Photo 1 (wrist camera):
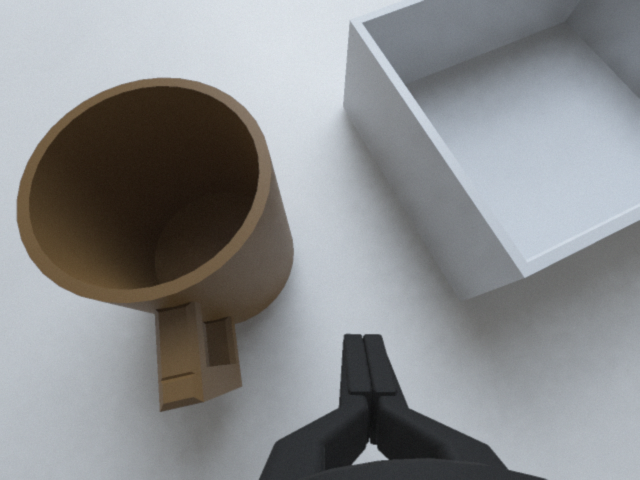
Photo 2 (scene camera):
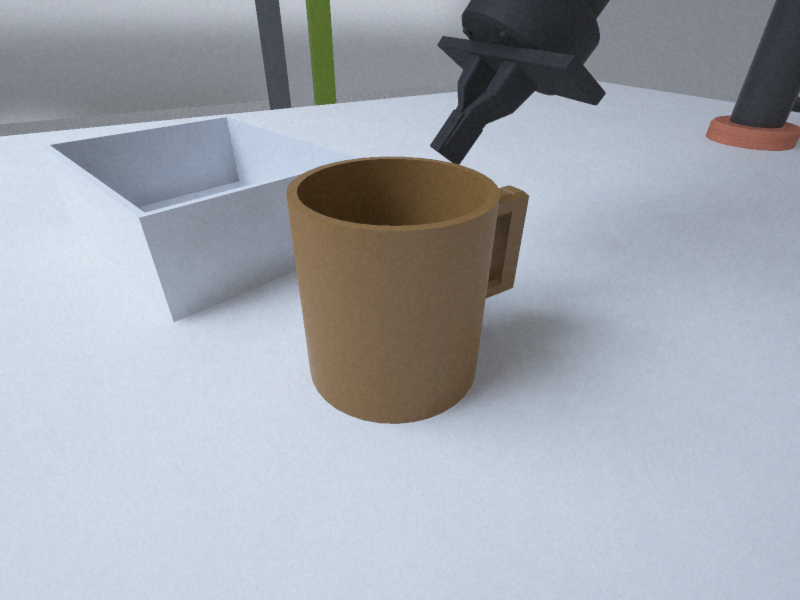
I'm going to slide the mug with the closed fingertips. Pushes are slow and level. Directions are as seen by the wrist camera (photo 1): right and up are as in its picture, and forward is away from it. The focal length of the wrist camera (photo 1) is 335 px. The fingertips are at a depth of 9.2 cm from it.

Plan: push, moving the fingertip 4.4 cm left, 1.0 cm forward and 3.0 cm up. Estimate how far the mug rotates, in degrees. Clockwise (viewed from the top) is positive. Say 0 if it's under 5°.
0

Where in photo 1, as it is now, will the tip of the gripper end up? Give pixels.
[214, 248]
